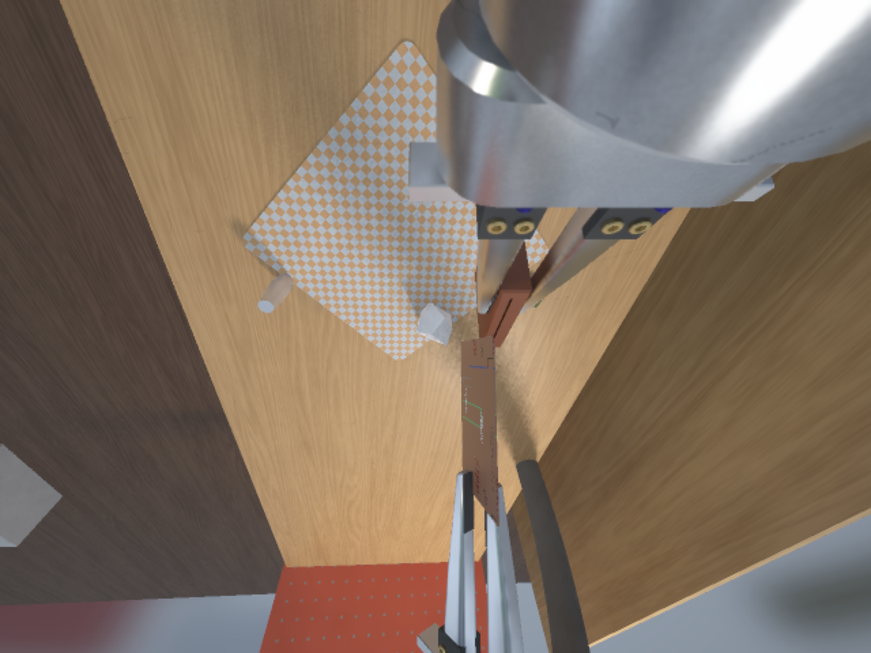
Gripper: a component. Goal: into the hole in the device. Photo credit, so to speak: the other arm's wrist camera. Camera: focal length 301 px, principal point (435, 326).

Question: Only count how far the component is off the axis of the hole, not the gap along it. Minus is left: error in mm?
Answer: -15.3 mm
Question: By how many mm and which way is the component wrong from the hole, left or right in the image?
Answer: 15.3 mm left
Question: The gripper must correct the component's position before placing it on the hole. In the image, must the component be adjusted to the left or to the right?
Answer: To the right
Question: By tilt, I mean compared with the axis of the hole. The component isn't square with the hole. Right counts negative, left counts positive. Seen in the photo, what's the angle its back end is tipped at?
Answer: 3.1°
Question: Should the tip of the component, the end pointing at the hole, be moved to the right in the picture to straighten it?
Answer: No
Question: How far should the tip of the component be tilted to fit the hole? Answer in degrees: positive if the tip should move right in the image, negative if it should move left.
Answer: -3.1°
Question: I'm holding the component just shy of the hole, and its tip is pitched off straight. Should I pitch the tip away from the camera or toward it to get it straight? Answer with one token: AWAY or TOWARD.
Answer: AWAY
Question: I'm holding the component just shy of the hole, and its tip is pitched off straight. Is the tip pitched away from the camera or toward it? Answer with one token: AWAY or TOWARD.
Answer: TOWARD
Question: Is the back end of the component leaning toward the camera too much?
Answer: No
